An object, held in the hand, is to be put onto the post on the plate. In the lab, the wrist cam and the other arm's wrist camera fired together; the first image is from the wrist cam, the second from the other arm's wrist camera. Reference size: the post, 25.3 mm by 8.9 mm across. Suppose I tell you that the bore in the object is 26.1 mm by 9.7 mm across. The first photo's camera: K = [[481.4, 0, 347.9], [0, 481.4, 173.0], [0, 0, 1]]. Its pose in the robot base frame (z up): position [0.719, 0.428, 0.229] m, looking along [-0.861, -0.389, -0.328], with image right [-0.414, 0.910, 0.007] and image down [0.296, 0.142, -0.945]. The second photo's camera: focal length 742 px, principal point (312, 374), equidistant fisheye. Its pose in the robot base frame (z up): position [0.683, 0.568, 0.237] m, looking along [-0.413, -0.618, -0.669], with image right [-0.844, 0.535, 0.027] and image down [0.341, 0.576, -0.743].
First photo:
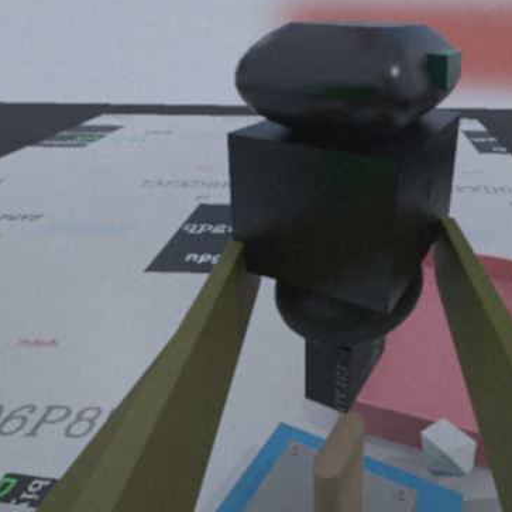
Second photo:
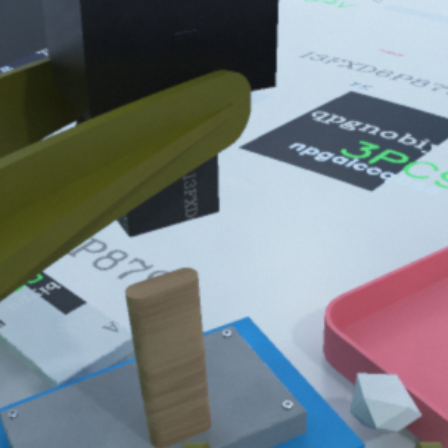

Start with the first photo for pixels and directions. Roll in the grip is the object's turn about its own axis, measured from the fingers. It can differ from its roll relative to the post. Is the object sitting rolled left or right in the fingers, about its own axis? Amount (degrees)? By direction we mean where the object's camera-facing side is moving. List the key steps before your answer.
Across its bottom, its midline runs from (327, 364) to (368, 379)
Square in the fingers, that would run from (325, 371) to (369, 372)
So it's rolled about 25° left
=> 25 degrees left
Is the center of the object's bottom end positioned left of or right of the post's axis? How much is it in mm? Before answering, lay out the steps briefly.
Bottom at (347, 371), post at (339, 442)
Gap along the axis ≈ 24.2 mm
Pushed straight on, it lands at (346, 433)
Its miss has a component of 7.0 px right
Scale that way ≈ 3.19 px/mm
Offset = 7.0 / 3.19 = 2.2 mm
=> 2.2 mm right
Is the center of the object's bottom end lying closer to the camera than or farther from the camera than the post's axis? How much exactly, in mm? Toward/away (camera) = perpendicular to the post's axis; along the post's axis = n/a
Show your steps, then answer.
The first photo: bottom at (347, 371), post at (339, 442)
The second photo: bottom at (167, 215), post at (161, 282)
Let g be the gap along the axis, d the offset away from the first photo's camera, and s the offset to the right in the first photo
s ≈ 2.2 mm
In the first photo it looks 18.6 mm out along the axis: 0.66 g + 0.75 d - 0.01 s = 18.6
In the second photo it looks 4.0 mm across the axis (right is positive): 0.72 d + 0.7 s = 4.0
Solving: g = 24.3 mm, d = 3.4 mm
=> 3.4 mm farther
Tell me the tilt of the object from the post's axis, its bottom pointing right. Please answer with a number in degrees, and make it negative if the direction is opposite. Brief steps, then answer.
Bottom at (347, 371)
50 mm back along its center line: (354, 220)
If it were straight, that would be at (348, 220)
The difference has a component of 5.3 px right
At about 3.75 px/mm, that's 5.3 / 3.75 = 1.4 mm
Its back end leans asin(1.4 / 50) = 2° that way, so its bottom points left
=> -2
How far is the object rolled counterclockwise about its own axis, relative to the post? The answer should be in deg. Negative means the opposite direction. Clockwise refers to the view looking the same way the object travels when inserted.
0
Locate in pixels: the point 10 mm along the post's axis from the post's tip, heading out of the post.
(339, 417)
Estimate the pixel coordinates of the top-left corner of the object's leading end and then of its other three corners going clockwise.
(348, 336), (385, 348), (346, 415), (303, 398)
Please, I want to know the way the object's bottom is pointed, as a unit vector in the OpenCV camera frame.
[-0.04, 0.94, 0.33]
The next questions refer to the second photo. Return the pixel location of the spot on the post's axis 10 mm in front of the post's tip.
(158, 256)
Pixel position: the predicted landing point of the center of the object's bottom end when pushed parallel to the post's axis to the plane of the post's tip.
(173, 279)
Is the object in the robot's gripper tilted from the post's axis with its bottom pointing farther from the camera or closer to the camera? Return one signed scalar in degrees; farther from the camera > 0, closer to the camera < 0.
1
